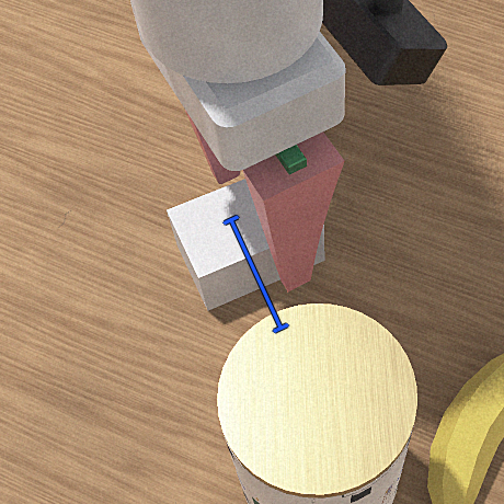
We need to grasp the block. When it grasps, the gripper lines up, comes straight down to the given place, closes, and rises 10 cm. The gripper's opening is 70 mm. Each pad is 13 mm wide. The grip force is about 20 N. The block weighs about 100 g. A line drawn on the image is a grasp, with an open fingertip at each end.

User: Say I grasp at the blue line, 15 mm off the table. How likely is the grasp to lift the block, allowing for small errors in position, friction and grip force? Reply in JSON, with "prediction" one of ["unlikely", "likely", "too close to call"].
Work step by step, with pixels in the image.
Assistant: Open fingertips: [231, 219] and [280, 328]
Way in: a finger hits the block at [217, 200].
Answer: {"prediction": "unlikely"}
